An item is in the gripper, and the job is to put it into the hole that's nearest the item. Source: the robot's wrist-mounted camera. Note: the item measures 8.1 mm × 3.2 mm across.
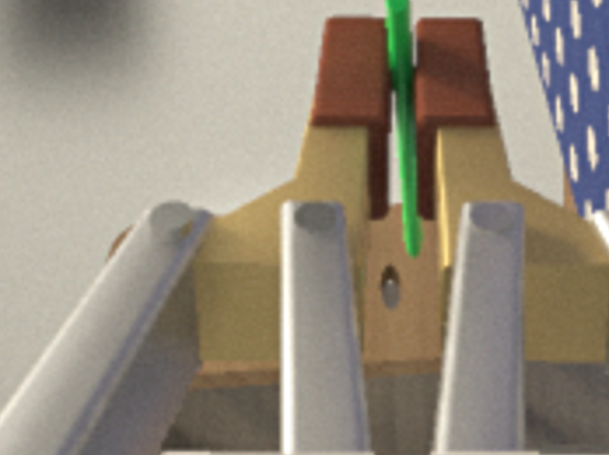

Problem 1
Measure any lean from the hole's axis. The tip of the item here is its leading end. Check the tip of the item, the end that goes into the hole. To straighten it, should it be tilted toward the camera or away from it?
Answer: Toward the camera

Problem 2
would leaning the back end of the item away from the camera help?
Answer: yes

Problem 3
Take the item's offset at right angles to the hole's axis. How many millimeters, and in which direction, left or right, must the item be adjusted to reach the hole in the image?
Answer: 4.6 mm, left

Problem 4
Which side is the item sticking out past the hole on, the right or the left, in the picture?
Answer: right

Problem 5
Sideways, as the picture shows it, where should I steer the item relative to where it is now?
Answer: Further left

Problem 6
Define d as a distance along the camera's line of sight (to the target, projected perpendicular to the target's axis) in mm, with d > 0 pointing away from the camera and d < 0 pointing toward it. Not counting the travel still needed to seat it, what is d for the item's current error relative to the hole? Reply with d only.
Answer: 1.5
